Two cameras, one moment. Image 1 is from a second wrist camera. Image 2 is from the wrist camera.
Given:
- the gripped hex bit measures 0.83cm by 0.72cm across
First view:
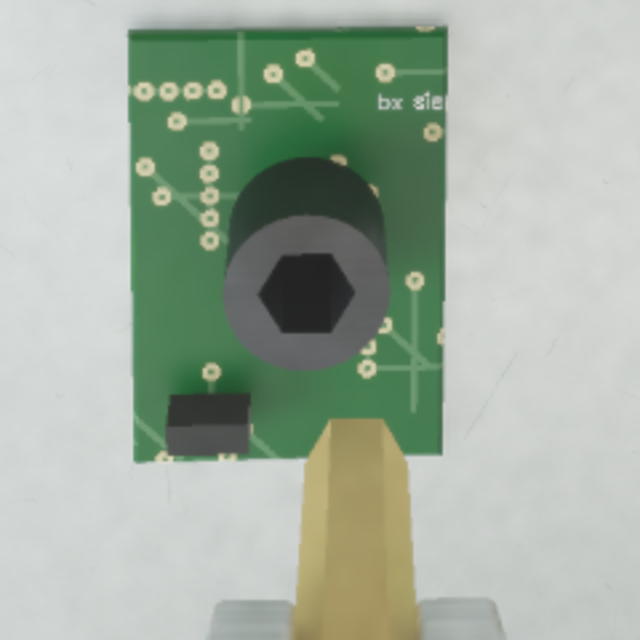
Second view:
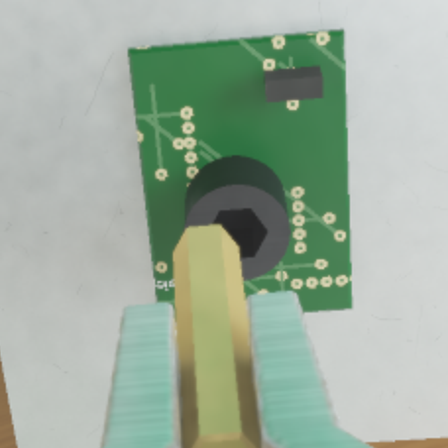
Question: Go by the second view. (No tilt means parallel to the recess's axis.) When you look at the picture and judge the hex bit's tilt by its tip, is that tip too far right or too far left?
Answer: The tip is too far left.

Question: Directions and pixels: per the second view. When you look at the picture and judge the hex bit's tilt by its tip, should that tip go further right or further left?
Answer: The tip should go further right.

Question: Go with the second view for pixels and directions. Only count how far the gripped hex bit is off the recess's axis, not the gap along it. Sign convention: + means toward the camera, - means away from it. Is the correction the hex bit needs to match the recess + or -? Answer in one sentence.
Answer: The correction is -.

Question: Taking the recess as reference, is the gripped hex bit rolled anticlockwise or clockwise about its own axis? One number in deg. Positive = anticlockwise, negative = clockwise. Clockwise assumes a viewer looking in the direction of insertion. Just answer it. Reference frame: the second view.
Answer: 0.0

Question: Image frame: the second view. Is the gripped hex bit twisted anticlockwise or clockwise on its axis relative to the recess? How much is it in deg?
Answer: 0.0 deg

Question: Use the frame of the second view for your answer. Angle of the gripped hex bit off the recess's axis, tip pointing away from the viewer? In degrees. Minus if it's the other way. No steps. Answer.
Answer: -8.0

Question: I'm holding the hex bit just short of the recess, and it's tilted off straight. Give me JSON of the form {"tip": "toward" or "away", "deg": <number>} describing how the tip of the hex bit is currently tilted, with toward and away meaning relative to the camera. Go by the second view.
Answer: {"tip": "toward", "deg": 8.0}

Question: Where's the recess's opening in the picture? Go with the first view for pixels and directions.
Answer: [306, 293]

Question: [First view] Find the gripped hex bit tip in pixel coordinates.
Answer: [356, 460]

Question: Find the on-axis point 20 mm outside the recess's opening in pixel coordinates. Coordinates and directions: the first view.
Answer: [306, 436]

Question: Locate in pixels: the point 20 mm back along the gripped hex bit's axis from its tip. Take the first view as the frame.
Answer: [355, 611]

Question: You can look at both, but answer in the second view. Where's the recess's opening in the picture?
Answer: [237, 234]

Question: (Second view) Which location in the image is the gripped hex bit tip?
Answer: [205, 247]

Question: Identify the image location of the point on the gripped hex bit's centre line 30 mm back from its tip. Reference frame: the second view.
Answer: [218, 401]

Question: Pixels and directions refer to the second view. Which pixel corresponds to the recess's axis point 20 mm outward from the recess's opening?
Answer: [240, 301]

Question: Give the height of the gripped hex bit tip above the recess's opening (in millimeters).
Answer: 15 mm

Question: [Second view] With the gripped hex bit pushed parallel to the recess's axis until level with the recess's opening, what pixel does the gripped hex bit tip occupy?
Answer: [205, 200]

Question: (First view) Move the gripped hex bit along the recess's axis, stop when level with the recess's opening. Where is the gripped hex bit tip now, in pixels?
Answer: [351, 350]

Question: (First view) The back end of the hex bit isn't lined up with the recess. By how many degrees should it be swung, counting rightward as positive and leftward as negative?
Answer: +1.7°

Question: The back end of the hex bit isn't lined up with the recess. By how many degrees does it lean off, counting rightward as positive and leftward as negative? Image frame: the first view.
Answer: -1.7°

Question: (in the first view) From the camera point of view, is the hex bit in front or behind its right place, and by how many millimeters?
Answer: Behind, 6 mm

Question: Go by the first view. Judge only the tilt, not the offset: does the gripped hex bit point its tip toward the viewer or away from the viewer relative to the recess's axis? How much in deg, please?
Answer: away, 8.1 deg

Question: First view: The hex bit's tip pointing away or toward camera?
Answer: away

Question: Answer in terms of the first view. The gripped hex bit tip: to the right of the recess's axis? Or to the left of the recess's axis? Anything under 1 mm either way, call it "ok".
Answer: right

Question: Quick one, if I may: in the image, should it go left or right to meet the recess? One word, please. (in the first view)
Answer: left
